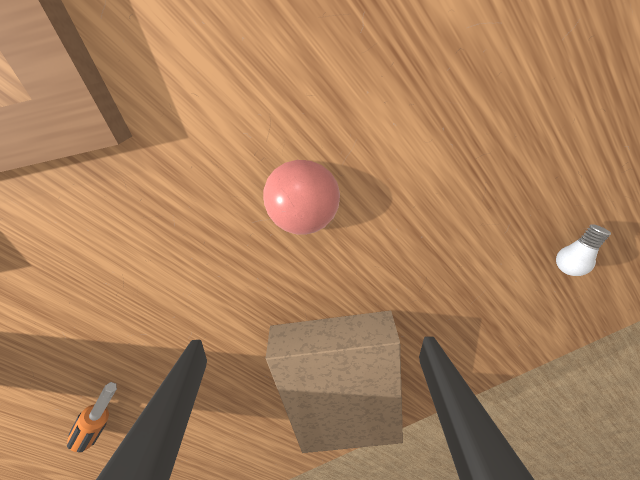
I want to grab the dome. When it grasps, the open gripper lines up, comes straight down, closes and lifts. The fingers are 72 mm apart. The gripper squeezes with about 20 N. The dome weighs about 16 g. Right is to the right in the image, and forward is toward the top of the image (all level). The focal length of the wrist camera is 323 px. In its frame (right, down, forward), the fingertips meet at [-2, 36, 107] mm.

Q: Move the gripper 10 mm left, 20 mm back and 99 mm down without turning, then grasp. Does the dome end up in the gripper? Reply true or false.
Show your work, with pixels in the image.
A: Open fingertips: [239, 239] and [354, 238]
Their height above the table: 11 mm
Way in: clear.
The fingers overlap it by 5 mm from their tips.
They only catch its edge, so the first finger pushes it aside.
Answer: false

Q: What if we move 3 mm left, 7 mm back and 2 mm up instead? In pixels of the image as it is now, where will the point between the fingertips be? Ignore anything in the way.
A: [303, 368]

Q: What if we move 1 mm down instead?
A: [313, 345]

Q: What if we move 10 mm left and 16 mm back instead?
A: [286, 378]

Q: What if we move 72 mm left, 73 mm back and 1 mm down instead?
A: [155, 456]

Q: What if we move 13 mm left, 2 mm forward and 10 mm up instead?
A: [269, 372]

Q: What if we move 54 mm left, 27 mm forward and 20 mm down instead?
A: [152, 250]

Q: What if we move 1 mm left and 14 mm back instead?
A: [311, 374]
